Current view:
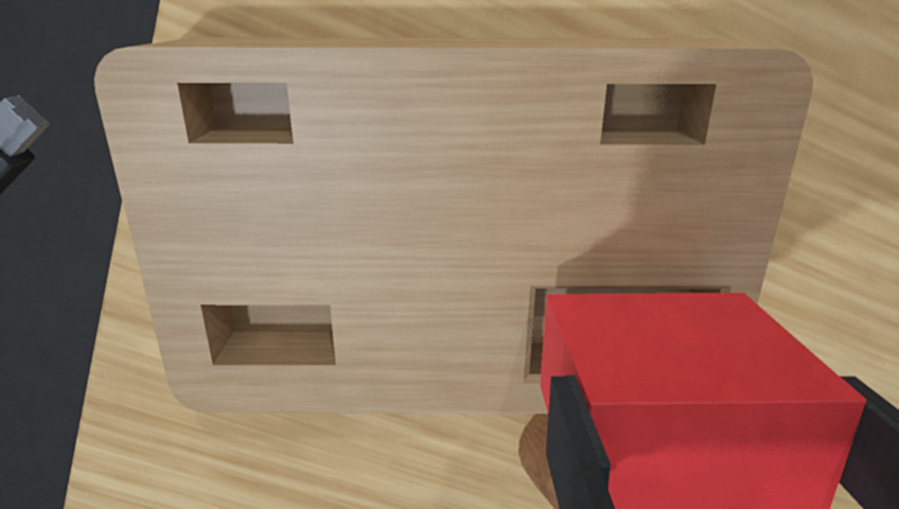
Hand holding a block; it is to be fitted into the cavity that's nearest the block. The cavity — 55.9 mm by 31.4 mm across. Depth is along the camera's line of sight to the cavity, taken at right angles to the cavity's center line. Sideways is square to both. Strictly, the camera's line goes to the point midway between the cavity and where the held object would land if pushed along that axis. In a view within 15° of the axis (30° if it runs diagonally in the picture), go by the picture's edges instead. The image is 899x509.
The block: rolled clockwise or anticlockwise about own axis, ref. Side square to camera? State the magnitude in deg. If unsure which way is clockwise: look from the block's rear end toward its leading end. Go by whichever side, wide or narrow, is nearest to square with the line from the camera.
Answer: clockwise, 34°
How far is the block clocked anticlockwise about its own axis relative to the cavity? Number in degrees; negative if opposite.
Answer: 0
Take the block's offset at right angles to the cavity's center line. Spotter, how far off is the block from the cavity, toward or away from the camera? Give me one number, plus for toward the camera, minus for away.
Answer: +6.2 mm
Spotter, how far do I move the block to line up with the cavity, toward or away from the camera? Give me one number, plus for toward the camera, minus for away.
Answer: -6.2 mm
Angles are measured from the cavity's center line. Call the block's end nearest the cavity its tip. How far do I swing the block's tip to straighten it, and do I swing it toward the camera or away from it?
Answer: 2°, toward the camera
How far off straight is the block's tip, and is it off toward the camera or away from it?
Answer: 2°, away from the camera
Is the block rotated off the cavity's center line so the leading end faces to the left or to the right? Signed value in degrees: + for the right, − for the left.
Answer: -2
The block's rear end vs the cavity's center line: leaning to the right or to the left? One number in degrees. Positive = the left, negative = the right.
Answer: -2
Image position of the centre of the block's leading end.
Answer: (638, 340)
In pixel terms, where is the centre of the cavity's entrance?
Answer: (623, 336)
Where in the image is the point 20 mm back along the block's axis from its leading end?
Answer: (664, 381)
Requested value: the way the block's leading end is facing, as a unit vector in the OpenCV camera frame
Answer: [-0.02, -0.37, 0.93]
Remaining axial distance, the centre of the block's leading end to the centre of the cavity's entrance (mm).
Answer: 13.0 mm
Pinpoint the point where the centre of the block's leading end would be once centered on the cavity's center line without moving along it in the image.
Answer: (635, 361)
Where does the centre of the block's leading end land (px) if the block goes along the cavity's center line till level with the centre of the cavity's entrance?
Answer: (625, 316)
